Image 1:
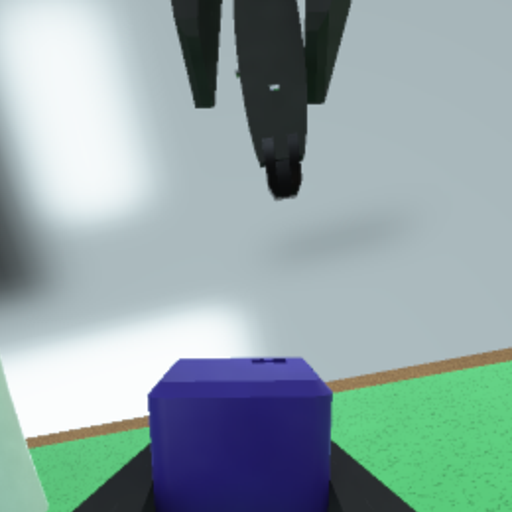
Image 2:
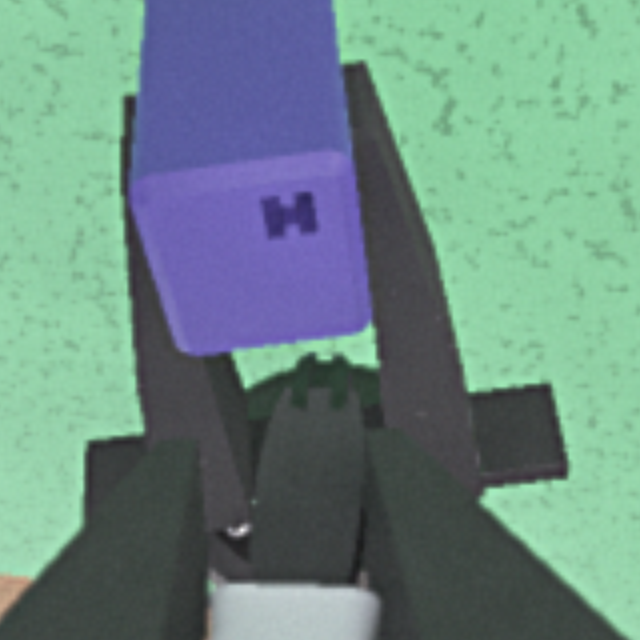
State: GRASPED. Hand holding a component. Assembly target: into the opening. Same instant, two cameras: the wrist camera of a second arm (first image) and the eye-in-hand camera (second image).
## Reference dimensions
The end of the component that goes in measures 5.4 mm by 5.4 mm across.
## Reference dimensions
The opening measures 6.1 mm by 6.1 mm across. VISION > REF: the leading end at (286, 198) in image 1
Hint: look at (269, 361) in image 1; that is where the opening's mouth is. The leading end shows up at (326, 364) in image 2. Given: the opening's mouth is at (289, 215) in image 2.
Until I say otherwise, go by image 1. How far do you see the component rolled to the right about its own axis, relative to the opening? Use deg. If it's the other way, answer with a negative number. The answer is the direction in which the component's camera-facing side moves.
-3

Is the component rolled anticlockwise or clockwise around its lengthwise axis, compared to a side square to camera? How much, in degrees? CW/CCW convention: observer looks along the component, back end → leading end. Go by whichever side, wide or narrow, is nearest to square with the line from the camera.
Can't tell exactly from this view: somewhere between 12 degrees clockwise and 16 degrees anticlockwise. A closer look or another angle would help.
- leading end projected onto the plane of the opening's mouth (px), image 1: (284, 359)

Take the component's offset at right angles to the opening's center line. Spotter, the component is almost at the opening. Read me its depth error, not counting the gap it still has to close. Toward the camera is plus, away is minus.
-1 mm

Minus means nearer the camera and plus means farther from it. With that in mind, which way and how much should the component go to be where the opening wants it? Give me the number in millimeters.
-1 mm
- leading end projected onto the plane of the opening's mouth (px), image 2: (312, 204)

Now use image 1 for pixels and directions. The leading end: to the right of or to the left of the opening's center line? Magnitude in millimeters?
3 mm right

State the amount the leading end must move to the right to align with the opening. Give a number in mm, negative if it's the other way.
-3
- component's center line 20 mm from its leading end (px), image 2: (309, 526)

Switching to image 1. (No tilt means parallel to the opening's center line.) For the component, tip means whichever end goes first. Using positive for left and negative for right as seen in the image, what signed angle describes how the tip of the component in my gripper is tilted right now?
-8°

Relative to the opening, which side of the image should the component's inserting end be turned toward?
Left
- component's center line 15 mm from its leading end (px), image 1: (273, 90)
